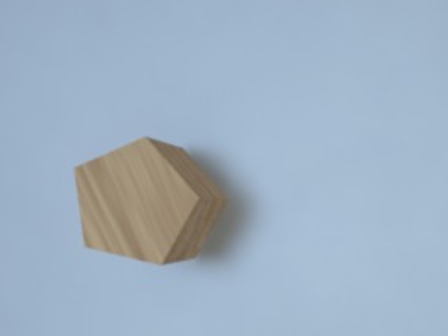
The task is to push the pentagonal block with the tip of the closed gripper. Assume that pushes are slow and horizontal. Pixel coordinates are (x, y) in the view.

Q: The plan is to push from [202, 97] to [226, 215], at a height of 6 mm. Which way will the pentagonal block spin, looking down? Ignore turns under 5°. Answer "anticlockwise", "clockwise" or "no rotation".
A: clockwise
